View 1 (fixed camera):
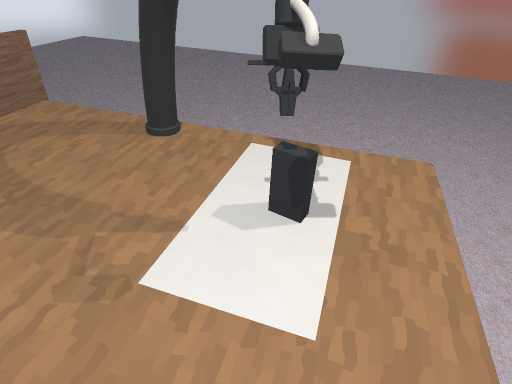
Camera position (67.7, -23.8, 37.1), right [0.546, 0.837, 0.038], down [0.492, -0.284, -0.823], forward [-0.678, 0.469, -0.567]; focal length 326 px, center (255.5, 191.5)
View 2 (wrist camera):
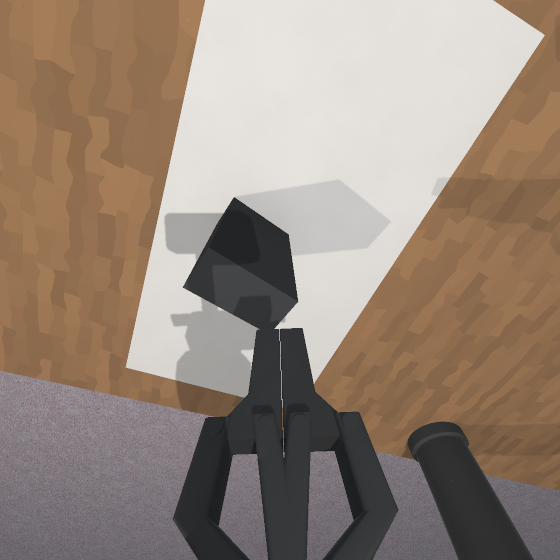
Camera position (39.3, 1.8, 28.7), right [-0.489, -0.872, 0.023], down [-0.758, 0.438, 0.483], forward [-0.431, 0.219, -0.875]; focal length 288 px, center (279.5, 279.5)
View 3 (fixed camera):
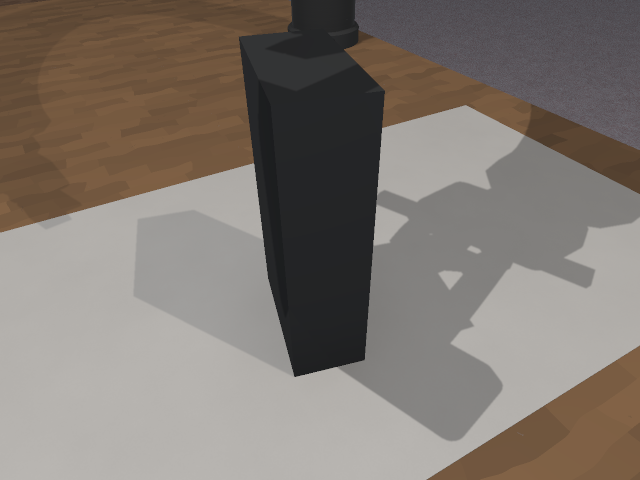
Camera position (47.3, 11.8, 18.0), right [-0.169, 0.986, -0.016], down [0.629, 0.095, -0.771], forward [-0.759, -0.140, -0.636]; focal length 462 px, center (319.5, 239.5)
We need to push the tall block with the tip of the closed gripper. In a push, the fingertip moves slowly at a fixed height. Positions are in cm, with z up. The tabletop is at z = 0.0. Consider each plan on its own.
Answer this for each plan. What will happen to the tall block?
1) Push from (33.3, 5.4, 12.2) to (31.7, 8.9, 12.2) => It starts to tip over.
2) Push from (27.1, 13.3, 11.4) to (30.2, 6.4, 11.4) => It starts to tip over.
